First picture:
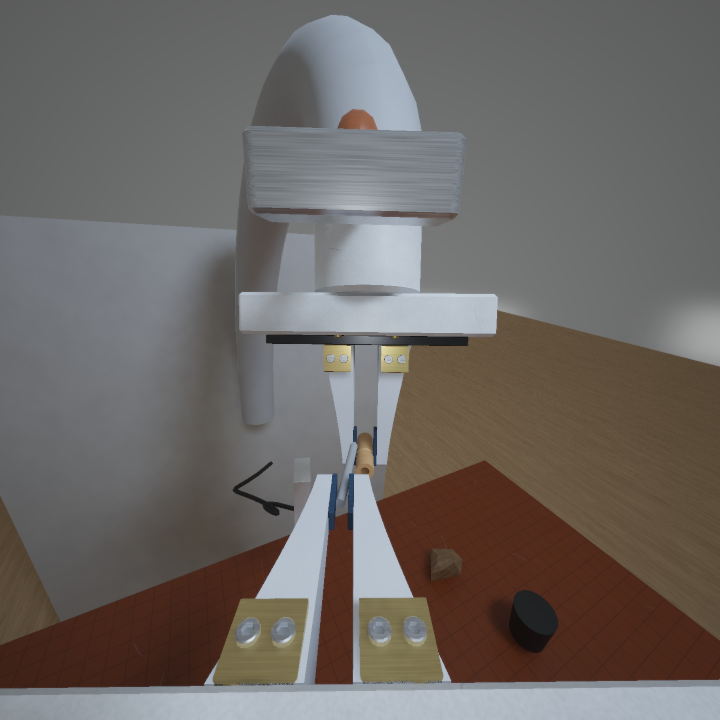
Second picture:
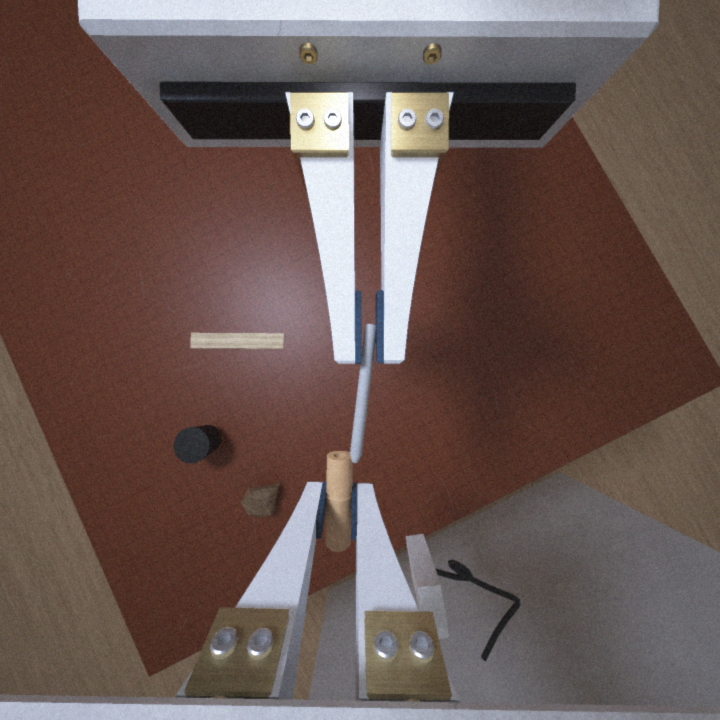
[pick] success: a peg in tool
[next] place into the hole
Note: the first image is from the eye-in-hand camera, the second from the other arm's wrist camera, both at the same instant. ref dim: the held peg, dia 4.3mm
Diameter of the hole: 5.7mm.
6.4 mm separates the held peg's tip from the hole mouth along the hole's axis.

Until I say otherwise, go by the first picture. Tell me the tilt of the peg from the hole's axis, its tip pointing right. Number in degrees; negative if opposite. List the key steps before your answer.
Tip at (354, 443)
30 mm back along its center line: (346, 475)
If it were straight, that would be at (352, 475)
The difference has a component of 5.6 px left
At about 2.06 px/mm, that's 5.6 / 2.06 = 2.7 mm
Its rear end leans asin(2.7 / 30) = 5° that way, so its tip points right
So: 5

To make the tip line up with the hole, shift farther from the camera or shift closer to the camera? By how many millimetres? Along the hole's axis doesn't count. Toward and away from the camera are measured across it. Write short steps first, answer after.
The first picture: tip at (354, 443), hole at (364, 471)
The second picture: tip at (354, 461), hole at (340, 455)
Let g be the gap along the axis, d the offset away from the first picture's camera, and s the offset to the right in the first picture
s ≈ -6.8 mm
In the first picture it looks -15.2 mm out along the axis: 0.57 g + 0.82 d + 0.02 s = -15.2
In the second picture it looks -2.1 mm out along the axis: 0.94 g + 0.35 d + 0.02 s = -2.1
Solving: g = 6.4 mm, d = -22.8 mm
So: 22.8 mm farther

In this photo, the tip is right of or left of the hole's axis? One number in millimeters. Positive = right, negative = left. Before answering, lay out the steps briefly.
Tip at (354, 443), hole at (364, 471)
Gap along the axis ≈ 6.4 mm
Pushed straight in, it lands at (354, 438)
Its miss has a component of 11.1 px left
Scale that way ≈ 1.64 px/mm
Offset = 11.1 / 1.64 = 6.8 mm
So: -6.8

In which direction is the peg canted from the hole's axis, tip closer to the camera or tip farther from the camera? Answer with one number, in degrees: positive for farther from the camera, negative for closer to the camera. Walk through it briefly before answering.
If it were straight, the peg would be seen about 30° from end-on
It's seen about 30° from end-on
Its rear end leans 30 - 30 = 0°
So: 0
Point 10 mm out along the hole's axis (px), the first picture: (364, 481)
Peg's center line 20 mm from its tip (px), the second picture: (361, 407)
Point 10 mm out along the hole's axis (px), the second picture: (340, 432)
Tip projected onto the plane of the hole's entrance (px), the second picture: (354, 478)
